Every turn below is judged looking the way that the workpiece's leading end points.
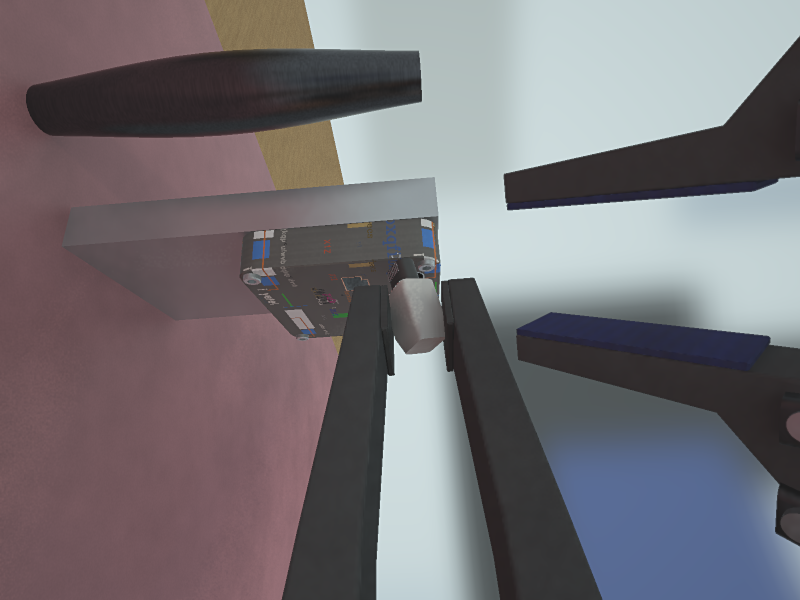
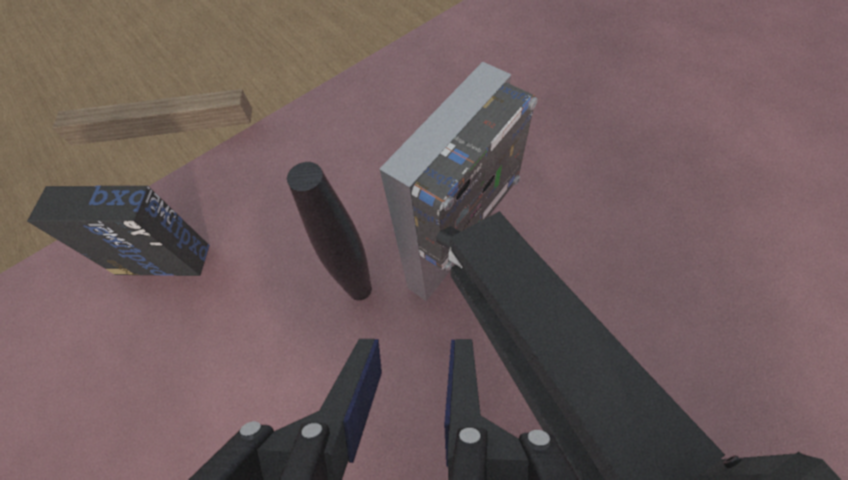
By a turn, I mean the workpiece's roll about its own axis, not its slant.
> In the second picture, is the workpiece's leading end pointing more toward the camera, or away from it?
Away
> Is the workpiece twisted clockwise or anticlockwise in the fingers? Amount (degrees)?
30° clockwise
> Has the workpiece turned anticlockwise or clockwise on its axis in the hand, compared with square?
Clockwise
